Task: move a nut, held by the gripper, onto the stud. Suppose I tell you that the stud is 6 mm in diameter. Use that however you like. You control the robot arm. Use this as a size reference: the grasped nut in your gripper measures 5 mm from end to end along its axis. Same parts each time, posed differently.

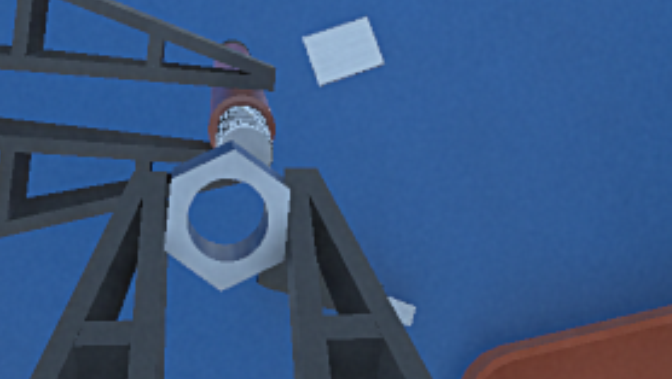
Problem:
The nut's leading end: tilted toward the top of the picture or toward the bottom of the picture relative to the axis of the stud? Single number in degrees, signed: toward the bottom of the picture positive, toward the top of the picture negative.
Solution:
0

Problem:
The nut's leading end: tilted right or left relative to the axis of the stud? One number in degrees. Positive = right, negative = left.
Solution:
-2

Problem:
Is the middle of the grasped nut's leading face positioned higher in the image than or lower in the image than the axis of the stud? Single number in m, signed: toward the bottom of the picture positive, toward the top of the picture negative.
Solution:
0.0017
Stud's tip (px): (245, 153)

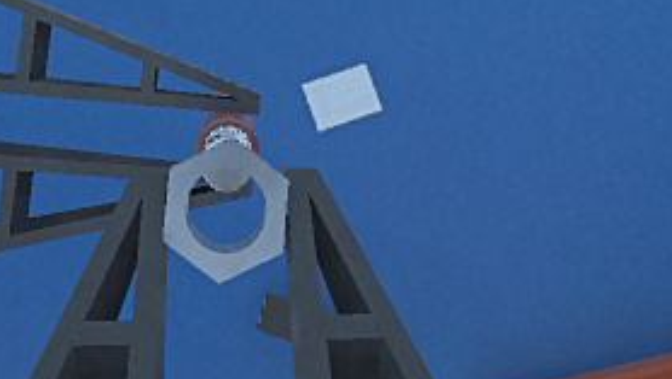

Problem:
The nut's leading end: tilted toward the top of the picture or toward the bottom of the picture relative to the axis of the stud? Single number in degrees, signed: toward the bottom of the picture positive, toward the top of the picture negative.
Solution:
4

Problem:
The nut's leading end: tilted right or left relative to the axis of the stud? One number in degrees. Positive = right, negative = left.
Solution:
1

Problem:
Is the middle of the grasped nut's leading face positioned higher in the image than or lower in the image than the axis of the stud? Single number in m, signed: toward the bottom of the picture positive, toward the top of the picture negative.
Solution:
0.0001
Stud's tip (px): (227, 165)

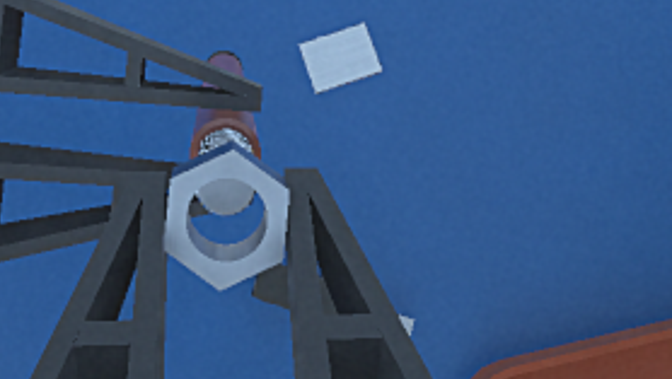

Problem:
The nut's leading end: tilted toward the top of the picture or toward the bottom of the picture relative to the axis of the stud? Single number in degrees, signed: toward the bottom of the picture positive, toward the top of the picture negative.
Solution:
0

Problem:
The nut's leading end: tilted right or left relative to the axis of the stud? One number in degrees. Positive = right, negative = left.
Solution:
0

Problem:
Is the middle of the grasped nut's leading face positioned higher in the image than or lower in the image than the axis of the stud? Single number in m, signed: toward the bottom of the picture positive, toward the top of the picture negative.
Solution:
0.0000
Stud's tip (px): (225, 184)

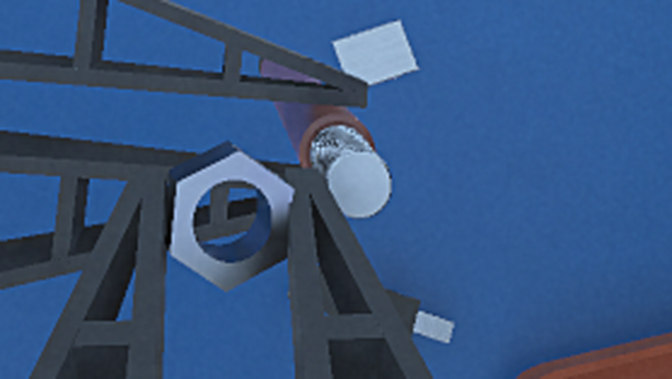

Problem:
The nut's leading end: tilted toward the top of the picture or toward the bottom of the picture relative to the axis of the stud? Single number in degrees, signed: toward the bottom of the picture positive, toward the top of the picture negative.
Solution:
-1

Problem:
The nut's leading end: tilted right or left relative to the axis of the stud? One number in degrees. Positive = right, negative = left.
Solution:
-11

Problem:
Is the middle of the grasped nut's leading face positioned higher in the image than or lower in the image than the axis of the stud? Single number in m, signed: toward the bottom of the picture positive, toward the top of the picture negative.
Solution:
0.0014
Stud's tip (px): (359, 185)

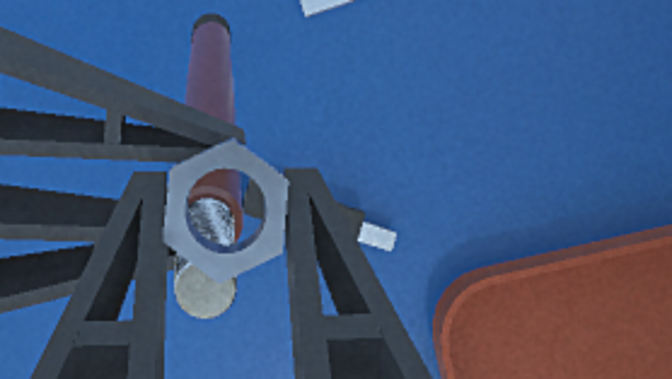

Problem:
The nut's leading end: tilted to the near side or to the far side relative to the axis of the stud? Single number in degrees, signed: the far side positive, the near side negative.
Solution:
15

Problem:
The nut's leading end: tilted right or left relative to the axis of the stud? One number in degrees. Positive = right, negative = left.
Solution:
1

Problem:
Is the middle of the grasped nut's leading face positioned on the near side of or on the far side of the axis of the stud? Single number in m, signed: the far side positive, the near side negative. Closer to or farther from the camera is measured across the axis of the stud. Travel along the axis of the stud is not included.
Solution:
-0.0104
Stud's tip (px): (205, 289)

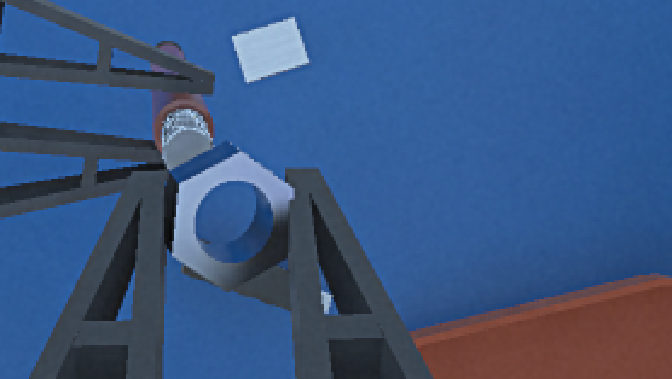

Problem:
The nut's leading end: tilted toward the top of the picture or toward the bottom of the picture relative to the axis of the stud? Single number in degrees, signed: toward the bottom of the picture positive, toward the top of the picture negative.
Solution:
-1

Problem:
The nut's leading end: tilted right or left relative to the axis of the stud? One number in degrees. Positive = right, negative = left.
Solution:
-9

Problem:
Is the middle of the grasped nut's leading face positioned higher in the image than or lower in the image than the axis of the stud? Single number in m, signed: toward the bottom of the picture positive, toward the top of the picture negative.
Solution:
-0.0006
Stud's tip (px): (188, 153)
